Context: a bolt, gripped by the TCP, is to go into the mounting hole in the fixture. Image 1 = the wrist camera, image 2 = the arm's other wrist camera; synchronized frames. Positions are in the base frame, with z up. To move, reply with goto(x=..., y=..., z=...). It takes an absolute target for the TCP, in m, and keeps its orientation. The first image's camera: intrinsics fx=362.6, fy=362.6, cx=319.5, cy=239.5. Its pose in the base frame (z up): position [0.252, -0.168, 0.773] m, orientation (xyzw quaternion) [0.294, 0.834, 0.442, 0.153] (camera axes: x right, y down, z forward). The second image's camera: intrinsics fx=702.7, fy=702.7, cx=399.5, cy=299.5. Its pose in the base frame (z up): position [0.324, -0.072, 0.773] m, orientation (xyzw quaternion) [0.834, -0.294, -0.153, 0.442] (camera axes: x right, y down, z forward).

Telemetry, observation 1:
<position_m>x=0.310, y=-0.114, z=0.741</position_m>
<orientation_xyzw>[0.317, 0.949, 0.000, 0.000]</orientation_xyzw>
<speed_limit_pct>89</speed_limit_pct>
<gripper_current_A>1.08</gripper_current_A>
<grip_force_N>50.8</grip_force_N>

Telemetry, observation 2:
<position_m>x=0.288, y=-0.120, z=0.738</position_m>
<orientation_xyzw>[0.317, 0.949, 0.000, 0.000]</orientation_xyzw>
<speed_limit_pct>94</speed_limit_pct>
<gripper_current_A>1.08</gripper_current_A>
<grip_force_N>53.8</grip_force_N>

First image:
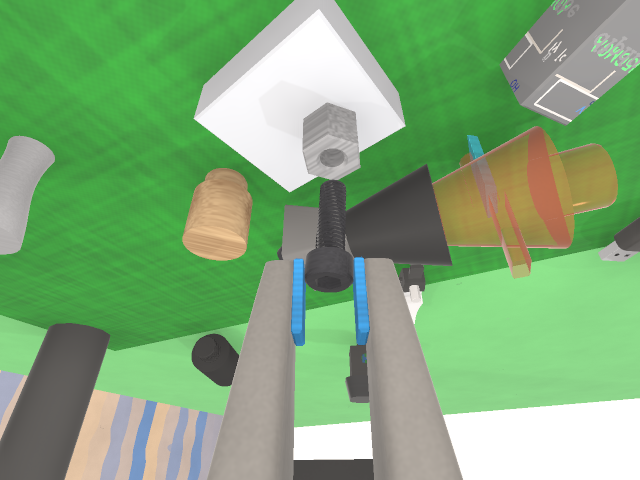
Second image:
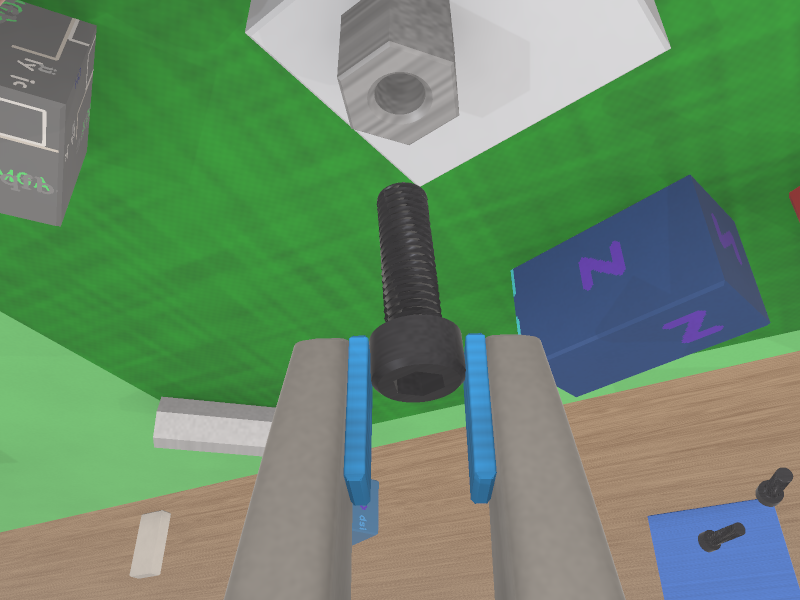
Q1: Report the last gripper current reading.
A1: 1.08 A

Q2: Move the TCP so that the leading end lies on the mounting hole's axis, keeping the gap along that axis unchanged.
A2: goto(x=0.290, y=-0.117, z=0.738)

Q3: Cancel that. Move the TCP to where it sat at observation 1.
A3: goto(x=0.310, y=-0.114, z=0.741)
